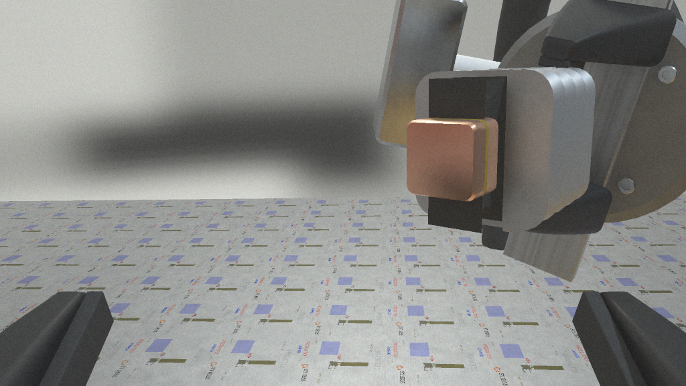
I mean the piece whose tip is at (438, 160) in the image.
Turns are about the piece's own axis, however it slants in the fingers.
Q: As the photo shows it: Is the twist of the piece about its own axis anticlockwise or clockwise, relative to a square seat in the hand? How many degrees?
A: 13.6 degrees anticlockwise

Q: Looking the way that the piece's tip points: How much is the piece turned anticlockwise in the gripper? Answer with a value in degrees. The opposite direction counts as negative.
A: -13.6
